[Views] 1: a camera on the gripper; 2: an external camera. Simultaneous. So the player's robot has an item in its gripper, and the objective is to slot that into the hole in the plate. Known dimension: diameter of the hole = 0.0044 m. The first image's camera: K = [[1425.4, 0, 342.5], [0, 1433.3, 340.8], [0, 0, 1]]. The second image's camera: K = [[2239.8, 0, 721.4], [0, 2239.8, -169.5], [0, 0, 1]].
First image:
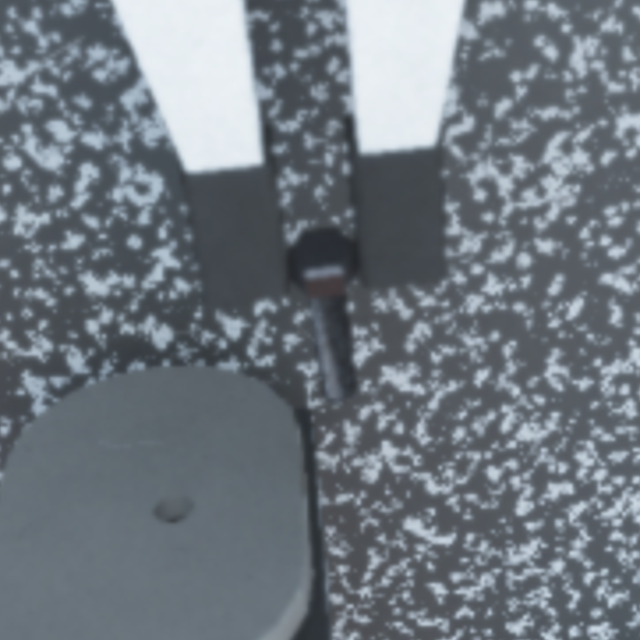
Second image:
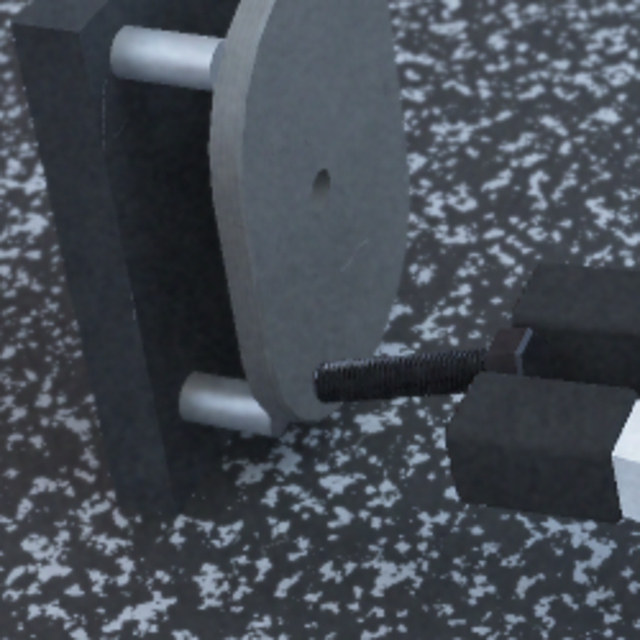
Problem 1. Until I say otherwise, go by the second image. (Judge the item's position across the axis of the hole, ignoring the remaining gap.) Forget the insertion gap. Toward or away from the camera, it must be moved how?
Away from the camera
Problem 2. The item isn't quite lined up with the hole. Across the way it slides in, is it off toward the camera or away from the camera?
toward
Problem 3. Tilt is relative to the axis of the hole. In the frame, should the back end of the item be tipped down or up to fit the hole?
down
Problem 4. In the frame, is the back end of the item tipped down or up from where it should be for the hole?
up
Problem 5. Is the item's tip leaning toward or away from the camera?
It's leaning away from the camera.
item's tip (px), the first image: x=339, y=390
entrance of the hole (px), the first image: x=173, y=508
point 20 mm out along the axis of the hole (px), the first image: x=141, y=359
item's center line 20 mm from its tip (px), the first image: x=323, y=268
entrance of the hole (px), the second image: x=320, y=190
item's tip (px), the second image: x=323, y=382
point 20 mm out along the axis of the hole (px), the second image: x=505, y=219
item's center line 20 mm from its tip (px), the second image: x=509, y=368
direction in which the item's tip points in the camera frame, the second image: [-0.91, 0.16, 0.38]
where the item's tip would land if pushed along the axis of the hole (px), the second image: x=241, y=367
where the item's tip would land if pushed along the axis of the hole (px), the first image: x=347, y=450
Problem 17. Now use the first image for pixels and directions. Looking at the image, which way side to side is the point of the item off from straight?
Right
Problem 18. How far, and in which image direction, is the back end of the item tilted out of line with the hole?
2° to the left
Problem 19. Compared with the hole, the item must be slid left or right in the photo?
Left
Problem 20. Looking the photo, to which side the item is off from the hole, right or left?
Right
